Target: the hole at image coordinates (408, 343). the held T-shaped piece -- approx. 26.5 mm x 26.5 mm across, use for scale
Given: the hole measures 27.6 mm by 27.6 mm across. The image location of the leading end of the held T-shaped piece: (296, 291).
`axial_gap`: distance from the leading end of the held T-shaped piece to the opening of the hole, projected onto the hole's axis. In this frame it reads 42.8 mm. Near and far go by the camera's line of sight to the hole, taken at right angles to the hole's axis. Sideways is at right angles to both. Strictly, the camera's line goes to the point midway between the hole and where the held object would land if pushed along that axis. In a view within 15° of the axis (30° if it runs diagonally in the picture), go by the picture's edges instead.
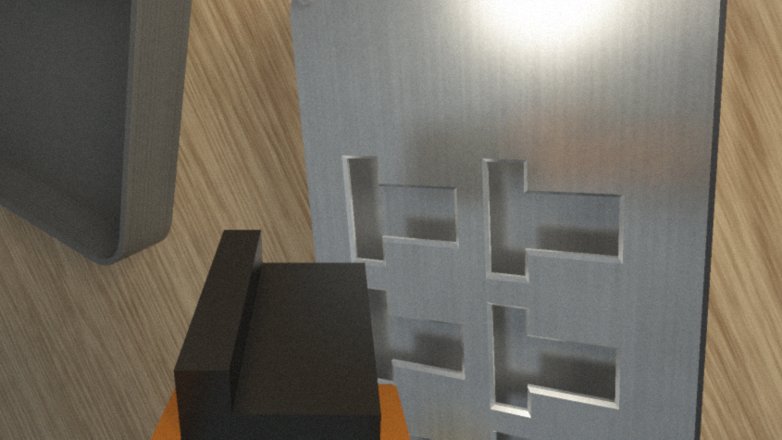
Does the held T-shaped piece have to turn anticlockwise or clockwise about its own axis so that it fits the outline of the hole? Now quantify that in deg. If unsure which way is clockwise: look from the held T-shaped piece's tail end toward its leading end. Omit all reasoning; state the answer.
6.9 deg anticlockwise
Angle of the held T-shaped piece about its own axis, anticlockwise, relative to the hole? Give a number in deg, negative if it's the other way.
-6.9
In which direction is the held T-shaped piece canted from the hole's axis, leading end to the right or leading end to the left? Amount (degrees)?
24.5 deg left
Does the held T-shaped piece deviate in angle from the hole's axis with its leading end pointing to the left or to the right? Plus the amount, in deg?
24.5 deg left
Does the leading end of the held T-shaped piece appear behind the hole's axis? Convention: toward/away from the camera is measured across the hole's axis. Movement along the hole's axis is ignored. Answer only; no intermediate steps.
No
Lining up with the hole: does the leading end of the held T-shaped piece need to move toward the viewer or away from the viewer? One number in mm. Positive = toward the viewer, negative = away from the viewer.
-22
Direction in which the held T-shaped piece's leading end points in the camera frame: [0.00, -0.36, 0.93]
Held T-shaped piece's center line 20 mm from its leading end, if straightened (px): (235, 341)
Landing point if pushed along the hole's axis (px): (381, 219)
